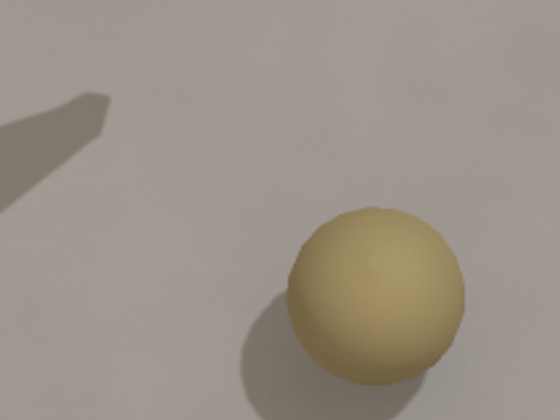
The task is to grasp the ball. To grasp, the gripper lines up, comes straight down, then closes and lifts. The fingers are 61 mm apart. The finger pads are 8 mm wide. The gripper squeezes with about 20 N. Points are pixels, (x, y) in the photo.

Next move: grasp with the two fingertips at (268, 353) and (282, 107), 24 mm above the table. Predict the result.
A finger catches its edge, and pushes it aside.
